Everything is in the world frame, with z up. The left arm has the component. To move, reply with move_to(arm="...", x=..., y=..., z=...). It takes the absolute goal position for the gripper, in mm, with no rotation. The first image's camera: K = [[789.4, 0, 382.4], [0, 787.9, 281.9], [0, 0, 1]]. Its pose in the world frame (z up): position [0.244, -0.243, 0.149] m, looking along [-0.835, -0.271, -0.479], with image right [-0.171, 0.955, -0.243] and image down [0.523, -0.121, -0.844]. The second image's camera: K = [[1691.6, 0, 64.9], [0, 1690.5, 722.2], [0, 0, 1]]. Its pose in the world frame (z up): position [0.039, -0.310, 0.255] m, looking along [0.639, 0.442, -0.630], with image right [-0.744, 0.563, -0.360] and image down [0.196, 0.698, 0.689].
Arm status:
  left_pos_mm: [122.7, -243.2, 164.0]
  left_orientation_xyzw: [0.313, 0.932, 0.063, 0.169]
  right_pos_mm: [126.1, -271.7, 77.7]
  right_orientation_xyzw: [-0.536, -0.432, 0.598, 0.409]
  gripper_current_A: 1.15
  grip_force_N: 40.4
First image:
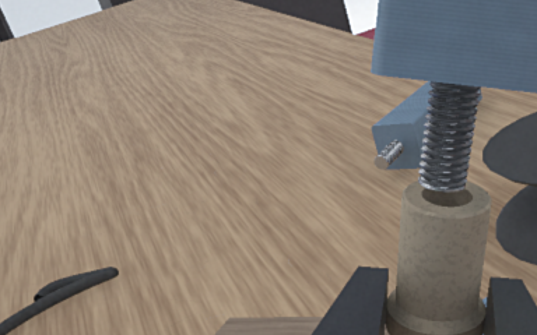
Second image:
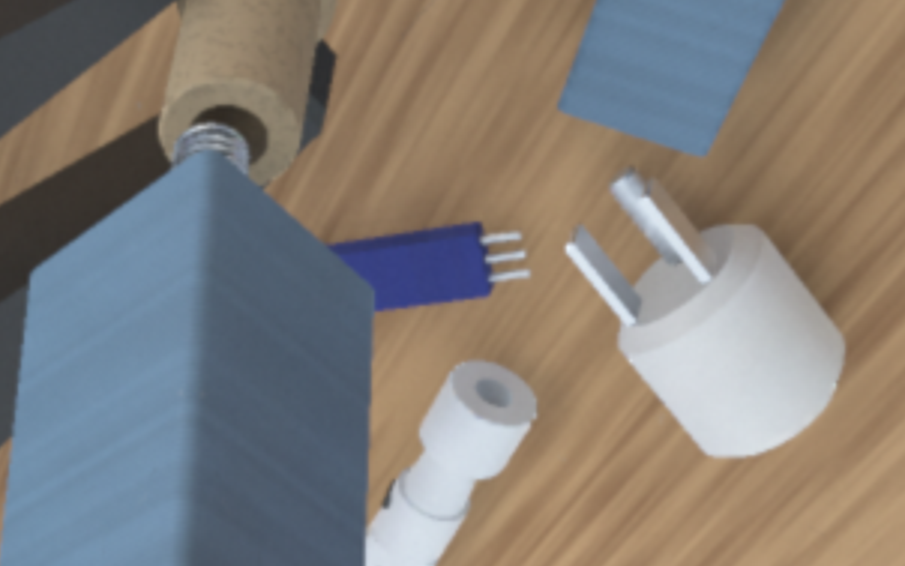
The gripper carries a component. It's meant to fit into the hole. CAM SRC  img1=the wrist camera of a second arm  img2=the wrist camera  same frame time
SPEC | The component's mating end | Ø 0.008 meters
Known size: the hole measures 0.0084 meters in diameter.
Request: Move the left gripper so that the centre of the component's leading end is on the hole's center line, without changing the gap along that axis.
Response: move_to(arm="left", x=121.6, y=-242.3, z=163.7)
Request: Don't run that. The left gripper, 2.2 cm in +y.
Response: move_to(arm="left", x=122.7, y=-221.2, z=164.0)
